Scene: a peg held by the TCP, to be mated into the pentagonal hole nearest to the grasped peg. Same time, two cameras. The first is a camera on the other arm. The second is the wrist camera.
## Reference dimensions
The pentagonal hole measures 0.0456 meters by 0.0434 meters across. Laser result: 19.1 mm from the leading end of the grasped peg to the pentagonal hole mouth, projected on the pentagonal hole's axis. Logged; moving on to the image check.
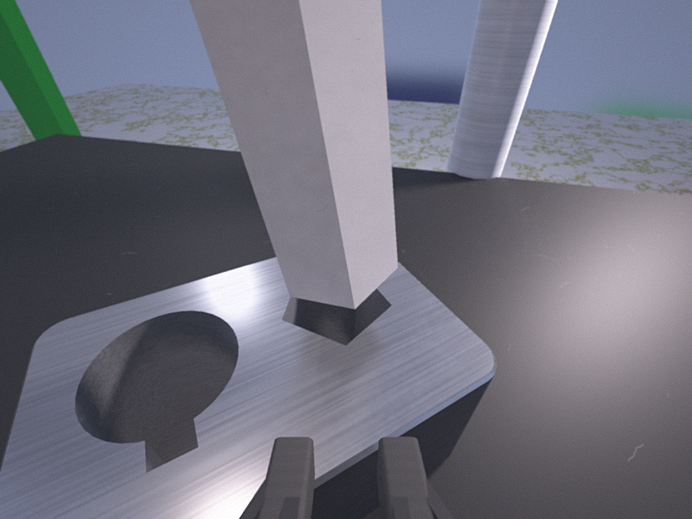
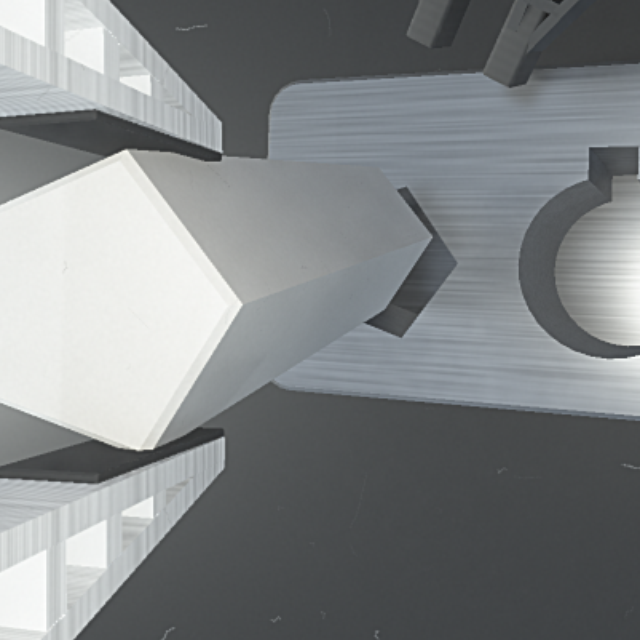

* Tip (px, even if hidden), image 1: x=341, y=273
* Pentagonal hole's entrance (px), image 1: x=335, y=299
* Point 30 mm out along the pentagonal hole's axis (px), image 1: x=335, y=241
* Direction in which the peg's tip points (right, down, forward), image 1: [0.15, 0.80, 0.58]
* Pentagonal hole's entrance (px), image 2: x=380, y=261
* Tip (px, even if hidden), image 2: x=360, y=239
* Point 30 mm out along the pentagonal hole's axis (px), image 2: x=344, y=258
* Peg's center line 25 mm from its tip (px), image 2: x=337, y=245
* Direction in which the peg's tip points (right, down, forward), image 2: [0.28, -0.09, 0.95]
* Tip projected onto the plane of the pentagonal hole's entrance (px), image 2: x=382, y=242
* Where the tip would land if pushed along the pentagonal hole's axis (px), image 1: x=341, y=308
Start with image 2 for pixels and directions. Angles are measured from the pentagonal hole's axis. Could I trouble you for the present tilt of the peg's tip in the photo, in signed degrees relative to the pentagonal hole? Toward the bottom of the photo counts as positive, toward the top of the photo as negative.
-6°
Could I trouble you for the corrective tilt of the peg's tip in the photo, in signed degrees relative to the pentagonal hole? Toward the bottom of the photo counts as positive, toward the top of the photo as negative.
+6°
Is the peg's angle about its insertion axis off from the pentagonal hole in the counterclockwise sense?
Yes.
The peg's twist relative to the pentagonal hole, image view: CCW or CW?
CCW
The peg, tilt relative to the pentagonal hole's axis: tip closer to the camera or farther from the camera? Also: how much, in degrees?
8 degrees farther
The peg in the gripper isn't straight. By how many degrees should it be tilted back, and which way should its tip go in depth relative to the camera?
8°, tip toward the camera
